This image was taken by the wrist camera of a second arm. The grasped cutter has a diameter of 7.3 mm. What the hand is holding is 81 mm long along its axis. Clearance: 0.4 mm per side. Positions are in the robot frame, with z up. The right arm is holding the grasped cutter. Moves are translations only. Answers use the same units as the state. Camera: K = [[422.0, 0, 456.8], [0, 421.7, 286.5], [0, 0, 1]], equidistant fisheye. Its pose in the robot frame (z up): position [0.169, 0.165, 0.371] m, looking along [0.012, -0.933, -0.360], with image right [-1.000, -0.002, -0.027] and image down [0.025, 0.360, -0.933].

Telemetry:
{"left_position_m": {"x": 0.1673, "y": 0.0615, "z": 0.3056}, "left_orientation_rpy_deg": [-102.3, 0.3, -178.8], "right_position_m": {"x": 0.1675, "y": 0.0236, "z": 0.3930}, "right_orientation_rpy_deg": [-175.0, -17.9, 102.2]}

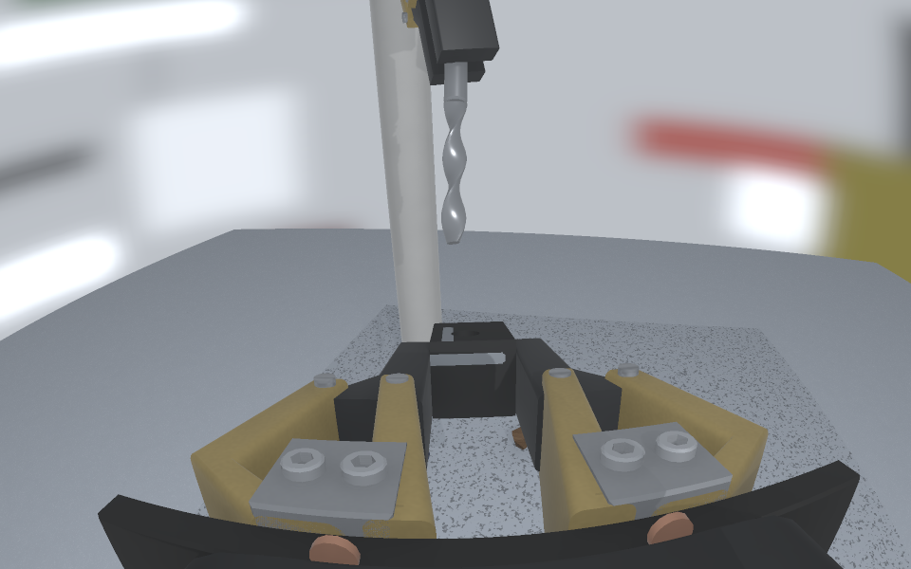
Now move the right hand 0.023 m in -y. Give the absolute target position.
{"x": 0.1675, "y": 0.0006, "z": 0.3930}
